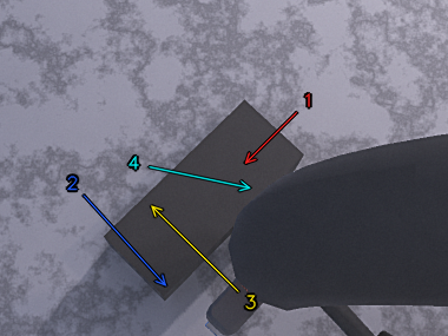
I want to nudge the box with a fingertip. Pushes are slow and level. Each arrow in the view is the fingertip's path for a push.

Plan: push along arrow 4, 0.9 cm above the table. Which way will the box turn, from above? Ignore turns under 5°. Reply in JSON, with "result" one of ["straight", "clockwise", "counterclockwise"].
{"result": "clockwise"}

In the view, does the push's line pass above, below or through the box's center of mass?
Above it

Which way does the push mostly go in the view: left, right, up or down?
right

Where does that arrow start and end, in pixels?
From (149, 166) to (249, 187)
